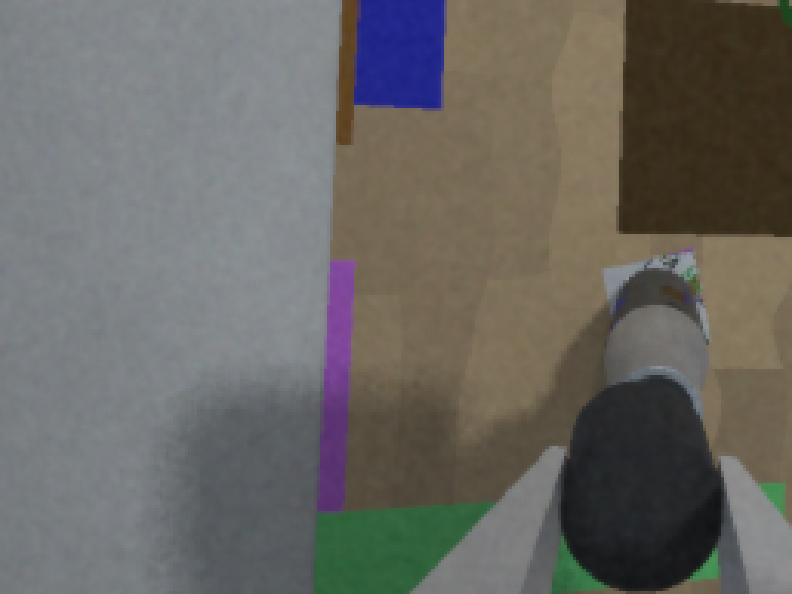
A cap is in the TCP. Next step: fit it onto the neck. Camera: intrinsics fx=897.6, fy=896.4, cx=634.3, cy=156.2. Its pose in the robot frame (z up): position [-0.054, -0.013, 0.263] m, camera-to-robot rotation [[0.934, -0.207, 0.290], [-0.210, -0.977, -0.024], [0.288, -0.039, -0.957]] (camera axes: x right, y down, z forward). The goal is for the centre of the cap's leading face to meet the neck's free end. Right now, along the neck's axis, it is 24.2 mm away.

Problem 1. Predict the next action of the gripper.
Swing the cap's tail end 2° left, pivoting on its leading end. Shift the cap 2.9 mm right and 2.0 mm away from the camera. Then guide it straight on.
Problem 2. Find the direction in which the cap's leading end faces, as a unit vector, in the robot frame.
[0.28, 0.01, -0.96]
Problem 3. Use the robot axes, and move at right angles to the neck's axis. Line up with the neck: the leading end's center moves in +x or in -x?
+x
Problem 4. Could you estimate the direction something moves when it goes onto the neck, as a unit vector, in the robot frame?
[0.32, -0.01, -0.95]
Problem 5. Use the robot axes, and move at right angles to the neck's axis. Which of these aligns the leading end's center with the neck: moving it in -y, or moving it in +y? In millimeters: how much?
-y, 2.6 mm
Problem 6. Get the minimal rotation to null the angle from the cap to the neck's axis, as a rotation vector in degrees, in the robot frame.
[-1, -2, 0]
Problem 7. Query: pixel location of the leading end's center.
(638, 447)
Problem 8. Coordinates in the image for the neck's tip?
(656, 413)
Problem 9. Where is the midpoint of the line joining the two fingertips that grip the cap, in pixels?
(641, 486)
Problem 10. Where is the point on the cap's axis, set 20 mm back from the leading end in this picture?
(641, 498)
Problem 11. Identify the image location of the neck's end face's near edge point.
(657, 367)
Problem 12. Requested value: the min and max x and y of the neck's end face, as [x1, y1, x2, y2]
[610, 367, 702, 458]
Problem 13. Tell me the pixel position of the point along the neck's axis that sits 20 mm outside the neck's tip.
(656, 451)
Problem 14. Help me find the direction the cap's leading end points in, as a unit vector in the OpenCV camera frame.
[-0.01, -0.03, 1.00]
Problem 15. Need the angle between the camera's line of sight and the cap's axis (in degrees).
20°
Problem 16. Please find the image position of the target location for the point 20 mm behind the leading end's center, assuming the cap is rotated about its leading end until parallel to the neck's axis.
(636, 498)
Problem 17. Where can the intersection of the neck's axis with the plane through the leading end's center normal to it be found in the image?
(656, 460)
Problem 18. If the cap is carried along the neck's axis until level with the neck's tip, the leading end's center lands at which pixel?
(641, 401)
